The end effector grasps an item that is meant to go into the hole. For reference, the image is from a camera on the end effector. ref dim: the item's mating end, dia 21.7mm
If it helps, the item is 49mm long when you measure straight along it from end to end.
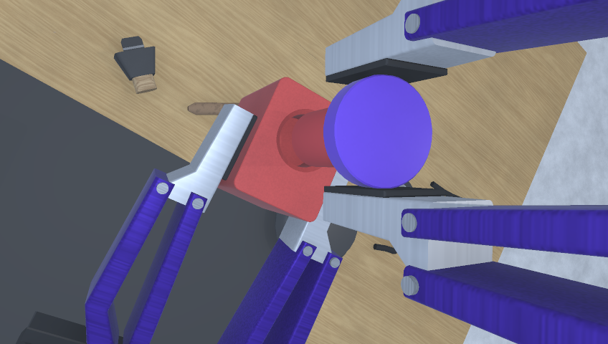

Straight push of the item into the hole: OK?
Yes. It's lined up and straight, so slide it straight in.
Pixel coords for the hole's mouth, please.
(306, 140)
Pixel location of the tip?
(317, 139)
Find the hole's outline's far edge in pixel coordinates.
(330, 137)
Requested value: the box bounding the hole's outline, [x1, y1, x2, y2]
[281, 113, 330, 167]
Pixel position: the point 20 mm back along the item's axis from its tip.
(341, 136)
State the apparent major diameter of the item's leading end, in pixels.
55
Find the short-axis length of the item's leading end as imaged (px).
50
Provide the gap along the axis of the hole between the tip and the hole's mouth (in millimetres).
11.6
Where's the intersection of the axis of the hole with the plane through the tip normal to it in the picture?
(318, 139)
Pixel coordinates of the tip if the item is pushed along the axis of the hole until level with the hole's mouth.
(305, 140)
